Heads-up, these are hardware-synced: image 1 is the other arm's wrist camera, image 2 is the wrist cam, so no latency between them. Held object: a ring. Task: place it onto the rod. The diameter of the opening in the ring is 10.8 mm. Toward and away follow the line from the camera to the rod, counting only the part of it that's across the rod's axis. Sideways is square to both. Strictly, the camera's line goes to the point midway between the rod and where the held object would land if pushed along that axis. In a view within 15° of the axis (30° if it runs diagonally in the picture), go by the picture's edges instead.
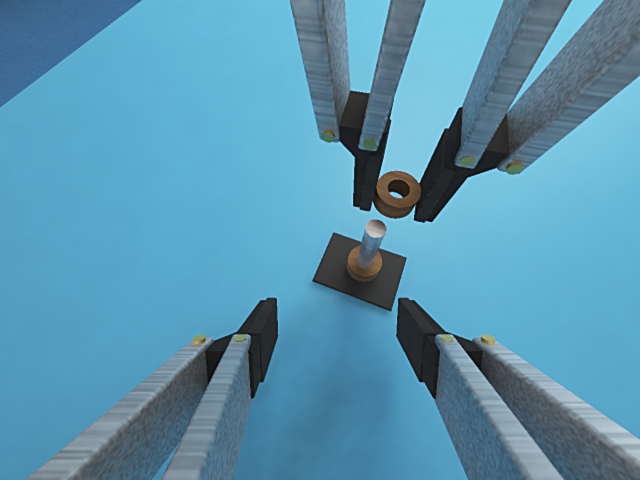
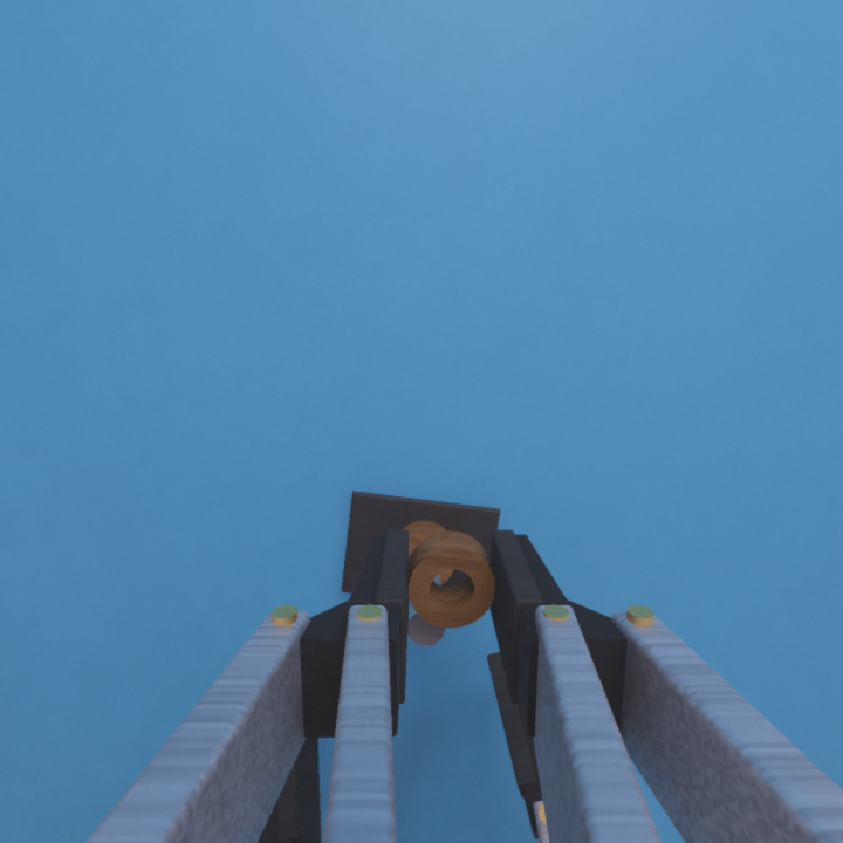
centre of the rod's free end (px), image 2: (425, 628)
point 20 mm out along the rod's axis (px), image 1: (383, 205)
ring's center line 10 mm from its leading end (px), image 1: (398, 189)
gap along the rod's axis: 0.6 mm
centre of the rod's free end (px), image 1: (375, 228)
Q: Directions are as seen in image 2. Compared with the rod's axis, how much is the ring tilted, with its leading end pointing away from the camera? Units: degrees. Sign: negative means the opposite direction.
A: -2
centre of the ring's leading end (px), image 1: (393, 200)
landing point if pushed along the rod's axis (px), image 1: (393, 201)
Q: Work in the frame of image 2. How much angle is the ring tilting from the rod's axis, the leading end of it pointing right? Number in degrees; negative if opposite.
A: -2
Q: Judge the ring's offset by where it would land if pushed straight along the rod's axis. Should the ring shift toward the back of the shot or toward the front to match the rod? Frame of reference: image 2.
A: Toward the back
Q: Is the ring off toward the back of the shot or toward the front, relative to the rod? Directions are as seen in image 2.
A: Toward the front
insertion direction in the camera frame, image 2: [-0.01, -0.19, 0.98]
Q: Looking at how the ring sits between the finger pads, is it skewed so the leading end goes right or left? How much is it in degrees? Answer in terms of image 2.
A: left, 2 deg
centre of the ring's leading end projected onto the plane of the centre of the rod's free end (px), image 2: (448, 567)
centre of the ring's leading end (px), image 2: (448, 568)
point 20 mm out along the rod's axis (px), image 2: (427, 676)
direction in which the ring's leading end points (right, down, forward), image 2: [-0.04, -0.22, 0.97]
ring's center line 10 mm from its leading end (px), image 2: (451, 587)
